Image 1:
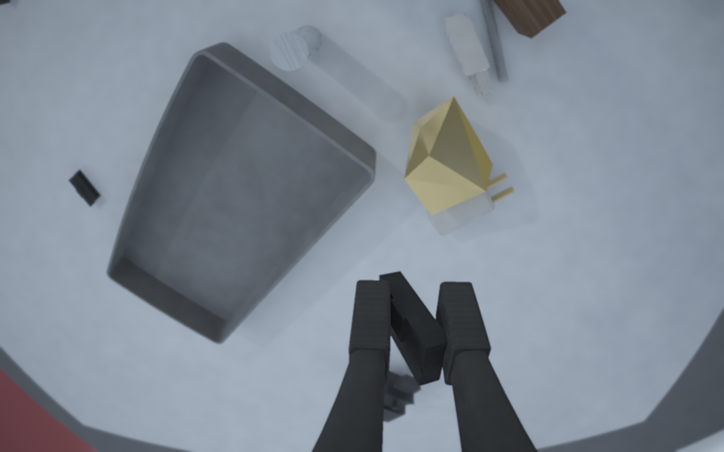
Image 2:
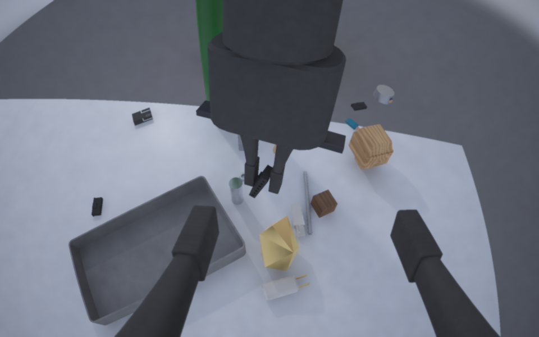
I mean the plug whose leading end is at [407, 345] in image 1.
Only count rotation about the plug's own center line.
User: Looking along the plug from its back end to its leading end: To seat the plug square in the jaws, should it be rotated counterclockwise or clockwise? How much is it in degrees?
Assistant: Clockwise, 21 deg

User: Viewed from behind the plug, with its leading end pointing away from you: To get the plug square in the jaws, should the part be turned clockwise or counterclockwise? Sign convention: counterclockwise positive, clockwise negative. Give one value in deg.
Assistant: -21
